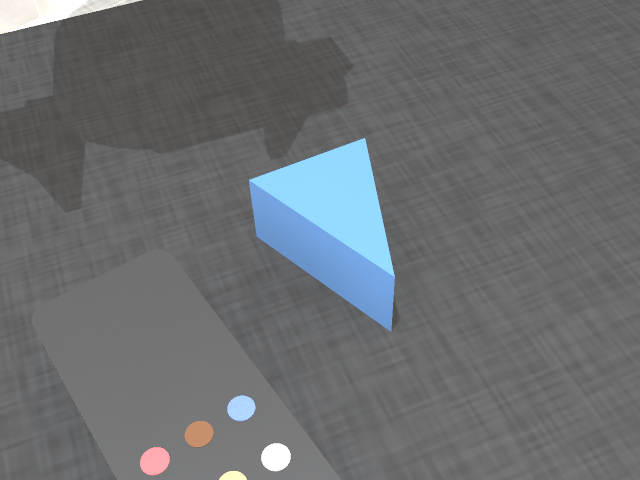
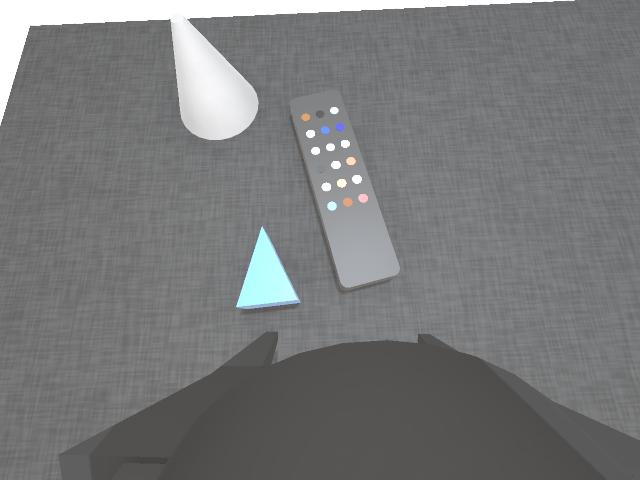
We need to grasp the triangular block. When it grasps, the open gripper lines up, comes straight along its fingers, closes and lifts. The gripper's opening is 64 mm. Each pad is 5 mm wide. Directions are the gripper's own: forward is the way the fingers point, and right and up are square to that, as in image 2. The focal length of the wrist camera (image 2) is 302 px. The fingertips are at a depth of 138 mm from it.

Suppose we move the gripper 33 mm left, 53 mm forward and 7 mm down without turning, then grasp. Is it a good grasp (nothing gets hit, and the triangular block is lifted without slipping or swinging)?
No.

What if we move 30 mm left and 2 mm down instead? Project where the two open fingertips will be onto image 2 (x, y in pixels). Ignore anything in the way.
[213, 339] and [352, 341]

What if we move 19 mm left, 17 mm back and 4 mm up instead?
[224, 344] and [383, 346]
